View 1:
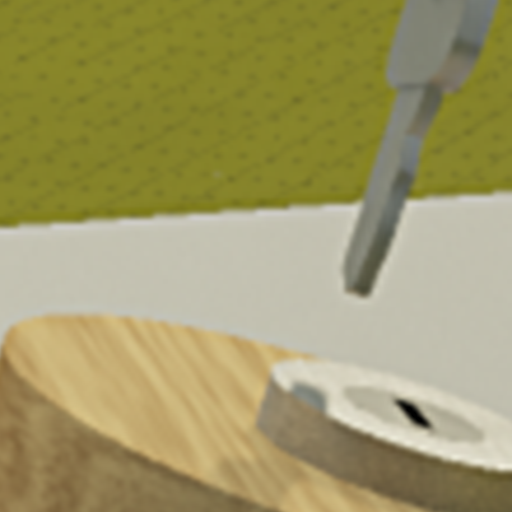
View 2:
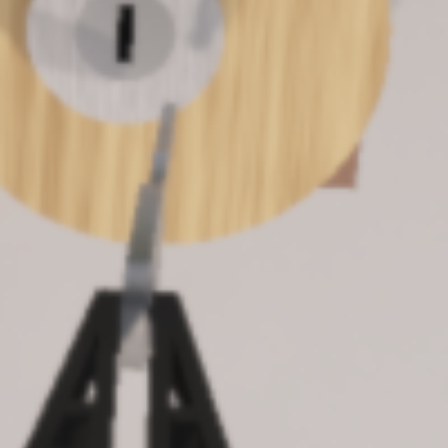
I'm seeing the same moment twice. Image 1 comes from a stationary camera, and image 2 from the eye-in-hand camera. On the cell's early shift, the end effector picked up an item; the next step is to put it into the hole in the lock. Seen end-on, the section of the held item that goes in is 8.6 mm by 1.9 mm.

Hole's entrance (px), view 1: [413, 414]
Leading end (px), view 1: [356, 294]
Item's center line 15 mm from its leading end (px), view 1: [404, 147]
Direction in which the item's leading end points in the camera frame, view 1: [-0.31, 0.95, -0.07]
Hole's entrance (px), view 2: [125, 34]
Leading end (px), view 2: [169, 108]
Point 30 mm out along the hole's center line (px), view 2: [116, 127]
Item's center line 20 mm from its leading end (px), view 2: [152, 214]
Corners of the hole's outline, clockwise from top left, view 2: [118, 4], [135, 5], [132, 63], [115, 62]
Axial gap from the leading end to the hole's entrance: 8 mm
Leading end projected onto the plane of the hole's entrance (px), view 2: [170, 83]
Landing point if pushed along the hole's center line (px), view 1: [330, 375]

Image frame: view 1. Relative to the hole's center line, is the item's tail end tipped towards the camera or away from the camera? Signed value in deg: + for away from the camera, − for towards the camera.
18

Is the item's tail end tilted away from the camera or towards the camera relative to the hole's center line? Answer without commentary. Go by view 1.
Away

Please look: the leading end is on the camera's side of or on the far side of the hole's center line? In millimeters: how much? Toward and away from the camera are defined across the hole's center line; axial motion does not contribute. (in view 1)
5 mm to the far side

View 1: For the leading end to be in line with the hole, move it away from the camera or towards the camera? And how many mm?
5 mm towards

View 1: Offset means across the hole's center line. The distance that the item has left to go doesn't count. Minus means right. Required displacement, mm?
-9 mm

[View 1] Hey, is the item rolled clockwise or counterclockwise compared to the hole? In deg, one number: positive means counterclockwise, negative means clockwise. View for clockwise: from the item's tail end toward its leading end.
0

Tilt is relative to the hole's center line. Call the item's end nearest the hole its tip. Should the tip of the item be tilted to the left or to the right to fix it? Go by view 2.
The tip should be tilted to the left.
